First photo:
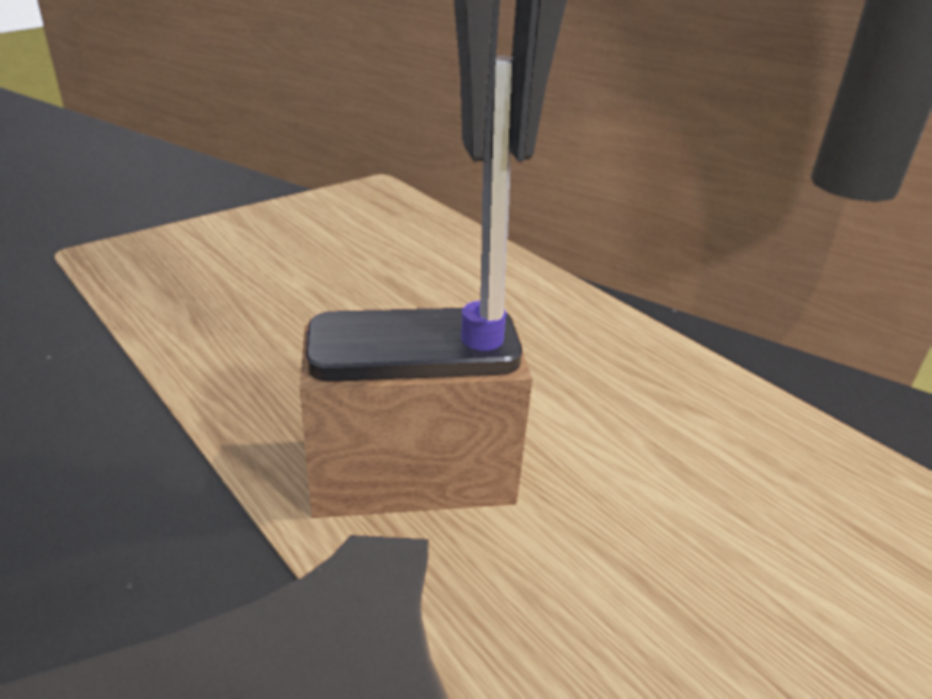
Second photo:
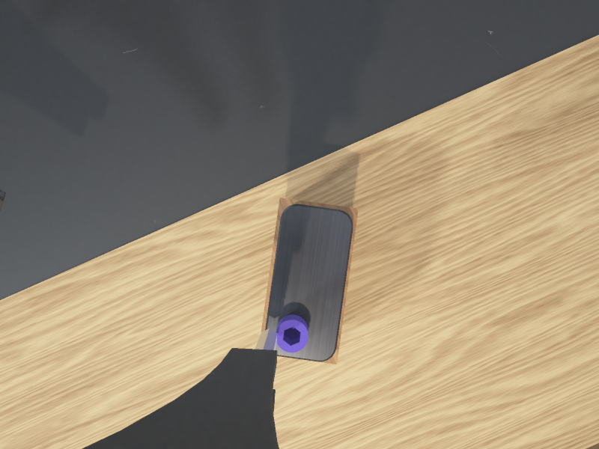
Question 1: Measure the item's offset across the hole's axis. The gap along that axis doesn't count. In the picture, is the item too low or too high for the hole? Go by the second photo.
It's too high in the picture.

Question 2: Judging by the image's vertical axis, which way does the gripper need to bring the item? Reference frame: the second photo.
Down

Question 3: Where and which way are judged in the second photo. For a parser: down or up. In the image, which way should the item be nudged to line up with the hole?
down

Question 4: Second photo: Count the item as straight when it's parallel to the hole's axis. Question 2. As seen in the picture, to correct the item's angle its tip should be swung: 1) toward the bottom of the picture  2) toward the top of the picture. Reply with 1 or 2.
2

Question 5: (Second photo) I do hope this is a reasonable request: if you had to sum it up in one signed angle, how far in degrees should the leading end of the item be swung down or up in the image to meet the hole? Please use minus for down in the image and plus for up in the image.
+2°

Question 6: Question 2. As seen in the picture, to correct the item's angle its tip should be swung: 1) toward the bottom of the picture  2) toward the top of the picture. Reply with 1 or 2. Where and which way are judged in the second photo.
2

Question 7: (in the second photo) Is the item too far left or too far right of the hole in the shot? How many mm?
Left, 9.3 mm

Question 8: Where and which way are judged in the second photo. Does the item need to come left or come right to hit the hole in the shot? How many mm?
Right, 9.3 mm

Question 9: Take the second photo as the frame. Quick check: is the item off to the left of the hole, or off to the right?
It's off to the left.

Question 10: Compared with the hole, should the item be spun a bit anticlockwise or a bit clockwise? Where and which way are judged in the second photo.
clockwise
